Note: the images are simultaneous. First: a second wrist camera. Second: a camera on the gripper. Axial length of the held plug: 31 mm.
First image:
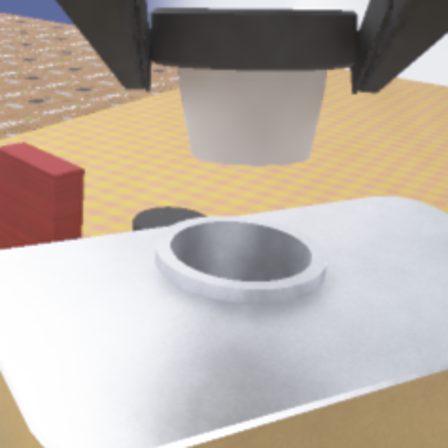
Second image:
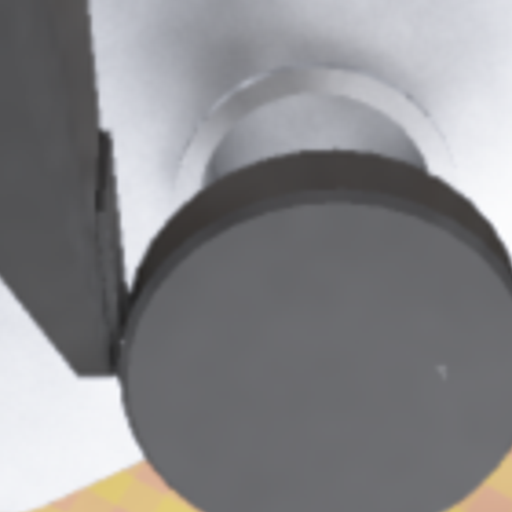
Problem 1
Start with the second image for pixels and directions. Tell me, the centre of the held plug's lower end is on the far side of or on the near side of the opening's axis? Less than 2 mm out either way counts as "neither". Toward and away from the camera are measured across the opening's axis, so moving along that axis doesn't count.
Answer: near side
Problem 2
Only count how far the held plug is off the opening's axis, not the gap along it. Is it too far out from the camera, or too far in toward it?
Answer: Too far in toward the camera, 2.9 mm.
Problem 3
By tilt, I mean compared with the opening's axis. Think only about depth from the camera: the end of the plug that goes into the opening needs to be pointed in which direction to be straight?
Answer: Away from the camera
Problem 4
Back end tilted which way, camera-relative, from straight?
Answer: Away from the camera.
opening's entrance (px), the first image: (240, 248)
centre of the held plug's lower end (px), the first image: (250, 154)
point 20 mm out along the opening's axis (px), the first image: (248, 164)
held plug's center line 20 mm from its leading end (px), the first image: (252, 61)
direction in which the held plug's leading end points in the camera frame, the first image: [-0.01, 0.99, 0.11]
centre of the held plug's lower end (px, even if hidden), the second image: (315, 247)
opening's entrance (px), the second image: (315, 210)
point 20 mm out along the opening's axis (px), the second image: (314, 261)
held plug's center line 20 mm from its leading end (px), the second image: (323, 332)
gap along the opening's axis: 23.1 mm
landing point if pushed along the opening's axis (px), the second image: (317, 189)
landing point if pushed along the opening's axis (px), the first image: (241, 254)
